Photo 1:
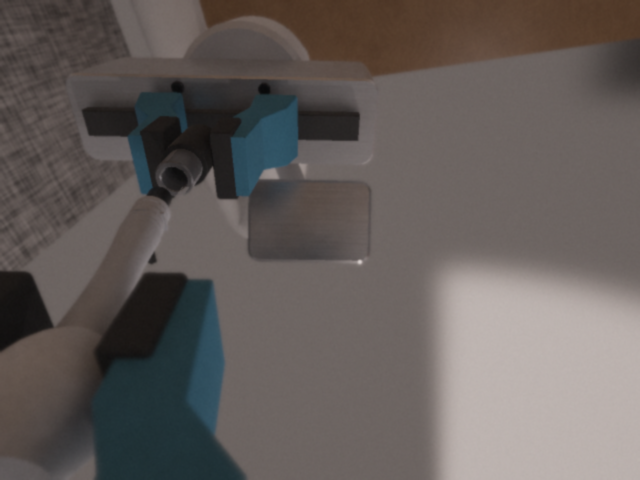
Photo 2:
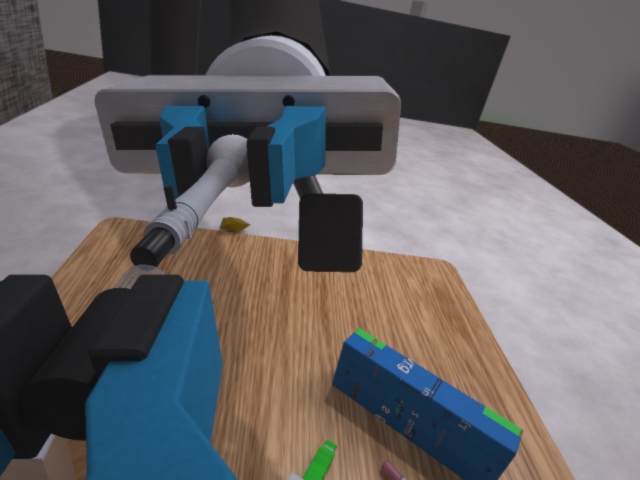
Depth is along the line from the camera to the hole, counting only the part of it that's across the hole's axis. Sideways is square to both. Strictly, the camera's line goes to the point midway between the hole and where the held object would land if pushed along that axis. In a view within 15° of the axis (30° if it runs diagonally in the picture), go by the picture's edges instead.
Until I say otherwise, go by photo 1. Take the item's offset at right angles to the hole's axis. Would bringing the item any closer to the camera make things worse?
No

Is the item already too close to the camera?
No

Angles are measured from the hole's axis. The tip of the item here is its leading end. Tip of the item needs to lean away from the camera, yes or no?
No

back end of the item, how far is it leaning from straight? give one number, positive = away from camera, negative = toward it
-5°

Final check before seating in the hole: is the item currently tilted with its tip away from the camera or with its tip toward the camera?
It is tilted with its tip 5° away from the camera.

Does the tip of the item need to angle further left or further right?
Further right

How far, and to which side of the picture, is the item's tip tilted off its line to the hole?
5° to the left

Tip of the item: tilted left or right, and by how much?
Left by 5°
